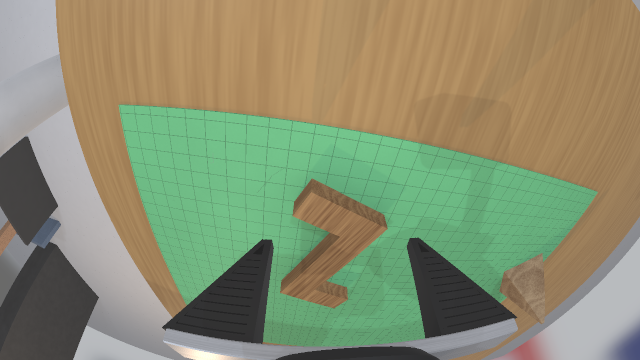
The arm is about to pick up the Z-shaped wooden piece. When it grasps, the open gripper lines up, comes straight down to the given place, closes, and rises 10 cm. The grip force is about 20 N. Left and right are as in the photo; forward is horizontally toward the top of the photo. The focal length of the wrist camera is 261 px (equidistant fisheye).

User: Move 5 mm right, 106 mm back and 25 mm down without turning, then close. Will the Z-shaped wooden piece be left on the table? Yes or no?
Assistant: Yes

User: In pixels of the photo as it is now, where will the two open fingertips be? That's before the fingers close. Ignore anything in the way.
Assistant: [299, 300] and [377, 298]

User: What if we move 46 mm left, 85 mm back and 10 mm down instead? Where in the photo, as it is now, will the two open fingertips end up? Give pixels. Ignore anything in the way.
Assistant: [231, 300] and [316, 304]

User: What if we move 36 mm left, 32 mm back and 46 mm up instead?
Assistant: [203, 347] and [336, 358]

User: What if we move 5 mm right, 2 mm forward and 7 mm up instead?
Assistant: [281, 254] and [422, 251]

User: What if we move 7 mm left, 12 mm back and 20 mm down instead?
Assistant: [268, 229] and [383, 229]

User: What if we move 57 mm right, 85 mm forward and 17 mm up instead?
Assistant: [452, 72] and [588, 105]
